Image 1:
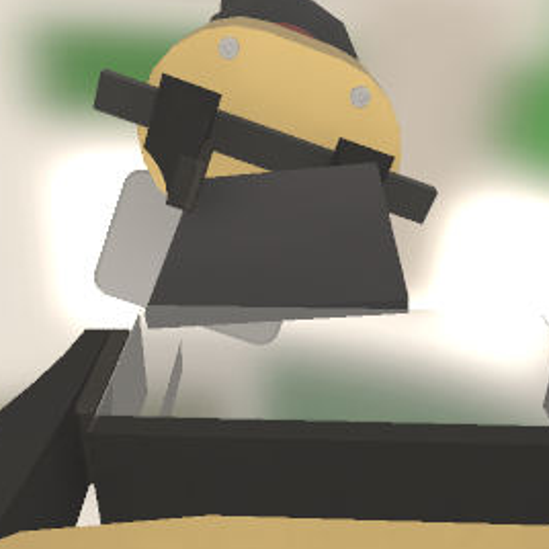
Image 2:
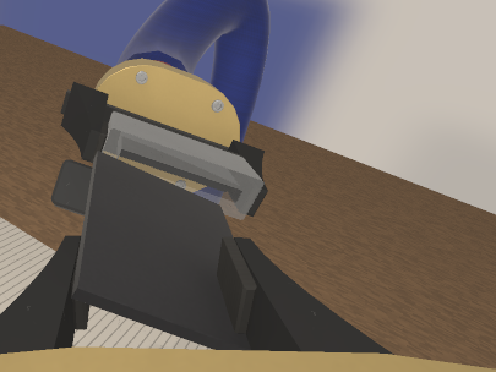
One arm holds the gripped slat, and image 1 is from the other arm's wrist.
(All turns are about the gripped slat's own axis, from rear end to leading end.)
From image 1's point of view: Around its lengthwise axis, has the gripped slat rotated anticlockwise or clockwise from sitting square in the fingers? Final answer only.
Anticlockwise

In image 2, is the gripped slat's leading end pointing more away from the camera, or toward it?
Away
